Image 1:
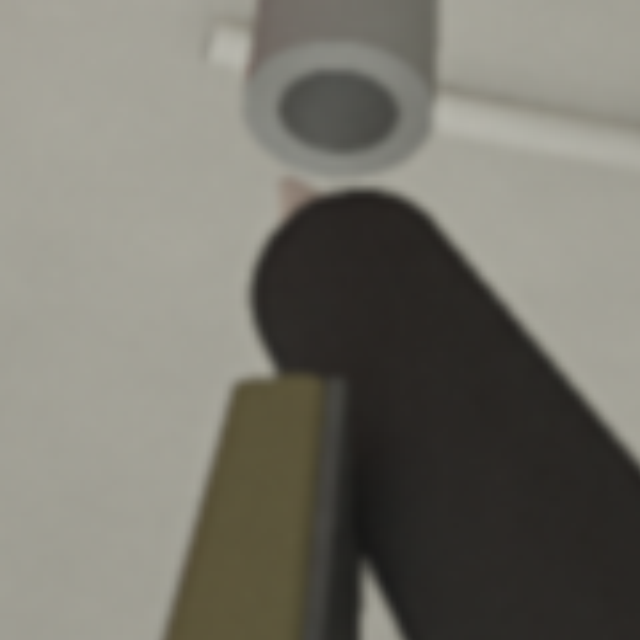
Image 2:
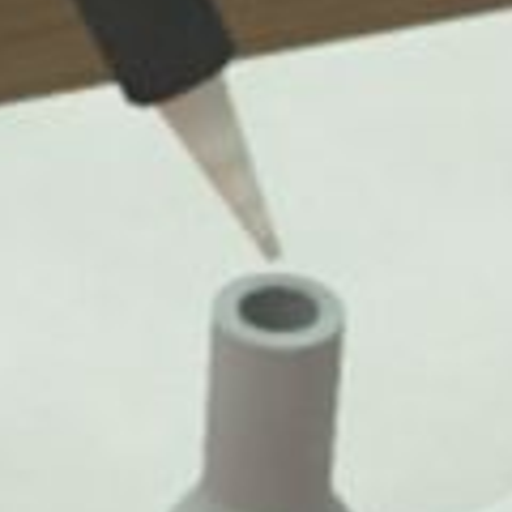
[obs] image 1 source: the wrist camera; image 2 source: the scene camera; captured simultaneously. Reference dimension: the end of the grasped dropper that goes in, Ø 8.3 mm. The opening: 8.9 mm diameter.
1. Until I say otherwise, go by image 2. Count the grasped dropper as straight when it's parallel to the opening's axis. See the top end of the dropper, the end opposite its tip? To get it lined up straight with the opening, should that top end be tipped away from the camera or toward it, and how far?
Toward the camera, 18 degrees.
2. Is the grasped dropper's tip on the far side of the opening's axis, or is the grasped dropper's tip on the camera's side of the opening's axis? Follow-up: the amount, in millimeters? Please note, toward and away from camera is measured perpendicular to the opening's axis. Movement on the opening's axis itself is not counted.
Camera's side, 2.9 mm
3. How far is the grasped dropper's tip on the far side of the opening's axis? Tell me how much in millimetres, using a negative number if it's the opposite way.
-2.9
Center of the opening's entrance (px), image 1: (338, 112)
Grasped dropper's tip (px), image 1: (288, 186)
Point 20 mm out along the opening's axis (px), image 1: (316, 329)
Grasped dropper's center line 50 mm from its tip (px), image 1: (483, 488)
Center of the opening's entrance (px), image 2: (278, 309)
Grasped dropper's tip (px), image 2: (276, 259)
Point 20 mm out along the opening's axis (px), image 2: (289, 146)
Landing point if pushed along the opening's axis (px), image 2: (271, 324)
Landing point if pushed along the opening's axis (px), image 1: (298, 104)
